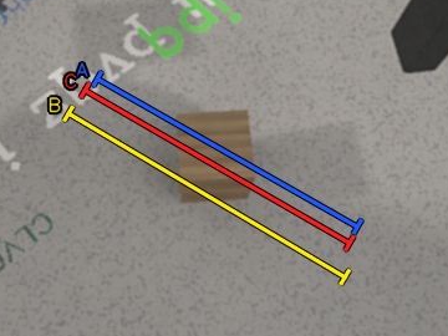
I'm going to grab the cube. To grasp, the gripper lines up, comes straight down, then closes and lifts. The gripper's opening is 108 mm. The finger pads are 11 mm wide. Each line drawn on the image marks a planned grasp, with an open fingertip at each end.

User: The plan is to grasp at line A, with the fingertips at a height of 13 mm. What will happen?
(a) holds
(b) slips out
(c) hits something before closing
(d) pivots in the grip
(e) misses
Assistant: a
